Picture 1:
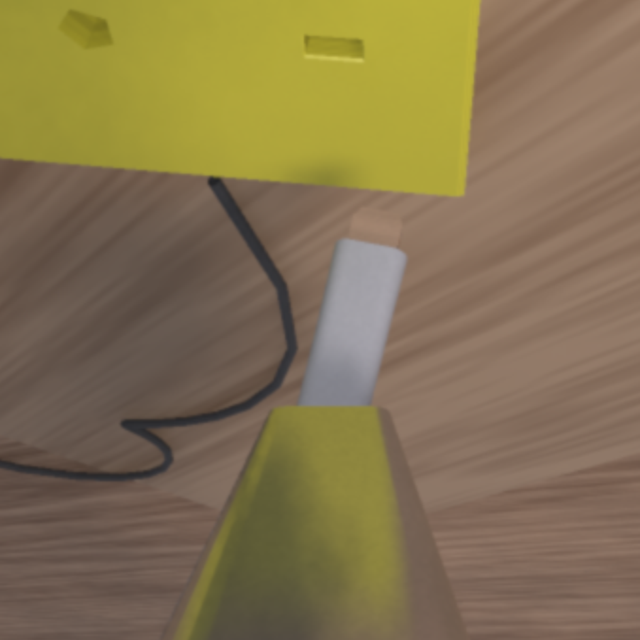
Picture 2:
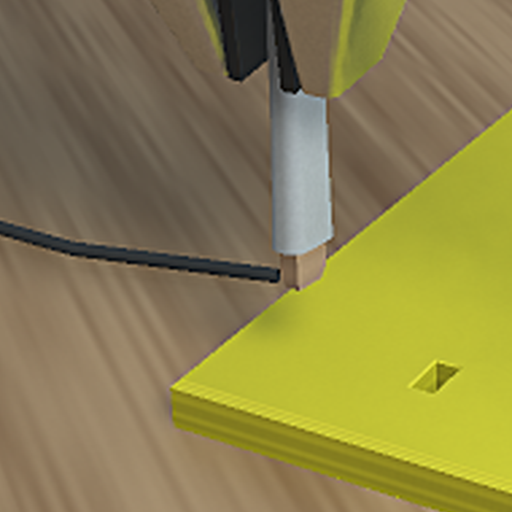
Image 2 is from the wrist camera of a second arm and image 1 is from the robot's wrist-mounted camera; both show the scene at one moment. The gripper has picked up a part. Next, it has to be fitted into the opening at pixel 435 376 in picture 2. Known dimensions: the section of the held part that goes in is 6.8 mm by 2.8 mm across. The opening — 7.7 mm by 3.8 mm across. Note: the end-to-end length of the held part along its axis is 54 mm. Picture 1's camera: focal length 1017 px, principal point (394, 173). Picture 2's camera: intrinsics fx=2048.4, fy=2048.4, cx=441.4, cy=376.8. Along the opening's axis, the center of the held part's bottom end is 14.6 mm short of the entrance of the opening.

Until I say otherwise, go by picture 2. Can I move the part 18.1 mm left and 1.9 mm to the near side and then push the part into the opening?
Not yet. That move goes the wrong way. Tilt the part's back end 6° to the near side, pivoting on its leading end. Twist it 3° counterclockwise, as seen from its back end. Shift the part 18.1 mm right and 1.9 mm to the near side. Then guide it straight in.
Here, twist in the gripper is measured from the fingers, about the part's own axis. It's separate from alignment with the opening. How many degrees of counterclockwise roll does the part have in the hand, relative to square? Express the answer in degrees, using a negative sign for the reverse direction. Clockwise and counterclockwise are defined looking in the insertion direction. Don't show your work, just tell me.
-3
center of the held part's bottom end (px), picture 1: (380, 214)
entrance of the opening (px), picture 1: (332, 48)
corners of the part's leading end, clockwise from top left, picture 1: (362, 206), (398, 213), (398, 221), (361, 214)
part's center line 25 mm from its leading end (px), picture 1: (339, 384)
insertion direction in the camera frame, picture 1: [0.11, -0.80, 0.59]
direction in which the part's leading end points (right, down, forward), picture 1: [0.20, -0.82, 0.54]
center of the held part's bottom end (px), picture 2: (304, 283)
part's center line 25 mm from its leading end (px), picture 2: (298, 111)
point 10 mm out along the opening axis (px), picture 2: (434, 315)
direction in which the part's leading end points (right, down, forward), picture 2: [0.00, 0.90, 0.44]
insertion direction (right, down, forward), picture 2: [0.00, 0.85, 0.53]
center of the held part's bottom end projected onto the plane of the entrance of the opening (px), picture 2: (308, 372)
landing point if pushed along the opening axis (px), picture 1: (392, 131)
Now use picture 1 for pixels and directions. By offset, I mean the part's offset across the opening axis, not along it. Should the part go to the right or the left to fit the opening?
It should go to the left.
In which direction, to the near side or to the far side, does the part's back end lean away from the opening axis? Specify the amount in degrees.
far side, 3°
